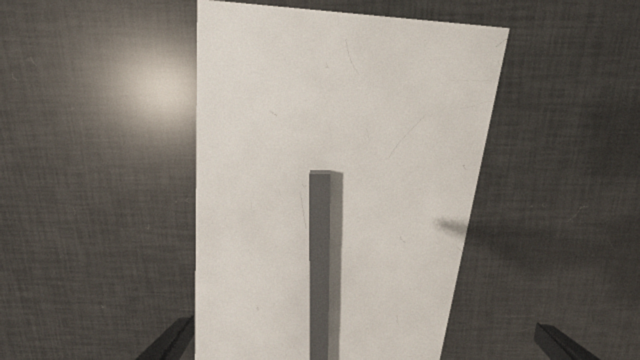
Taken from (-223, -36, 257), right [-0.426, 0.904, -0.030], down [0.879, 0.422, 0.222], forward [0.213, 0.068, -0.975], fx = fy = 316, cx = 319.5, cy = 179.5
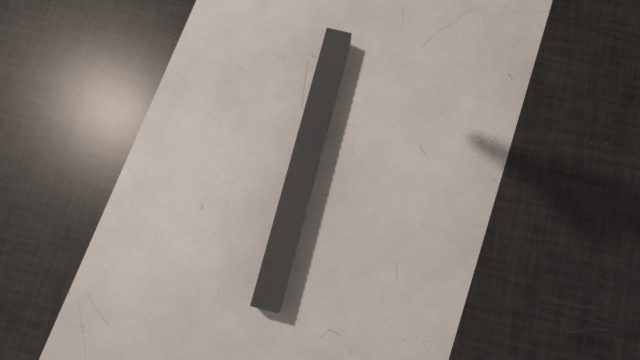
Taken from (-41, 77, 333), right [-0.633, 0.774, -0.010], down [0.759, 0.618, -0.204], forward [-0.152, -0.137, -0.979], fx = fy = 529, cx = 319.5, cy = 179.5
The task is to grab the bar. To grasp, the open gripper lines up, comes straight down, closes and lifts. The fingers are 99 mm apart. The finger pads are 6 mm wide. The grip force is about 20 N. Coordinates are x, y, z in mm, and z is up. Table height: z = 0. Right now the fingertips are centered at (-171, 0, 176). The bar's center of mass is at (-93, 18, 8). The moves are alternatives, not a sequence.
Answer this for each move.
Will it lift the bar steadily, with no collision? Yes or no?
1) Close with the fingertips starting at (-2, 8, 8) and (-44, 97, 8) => Yes
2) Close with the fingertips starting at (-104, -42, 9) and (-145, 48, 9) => Yes
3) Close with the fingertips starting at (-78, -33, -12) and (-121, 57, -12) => No
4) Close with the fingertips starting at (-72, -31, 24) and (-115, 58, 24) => No
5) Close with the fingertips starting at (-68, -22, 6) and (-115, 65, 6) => Yes
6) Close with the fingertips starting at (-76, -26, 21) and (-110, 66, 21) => No
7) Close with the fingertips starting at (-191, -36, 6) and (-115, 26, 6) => No
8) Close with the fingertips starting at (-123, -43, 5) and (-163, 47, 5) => Yes
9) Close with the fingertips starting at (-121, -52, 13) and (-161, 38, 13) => Yes
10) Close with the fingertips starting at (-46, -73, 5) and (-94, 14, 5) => No
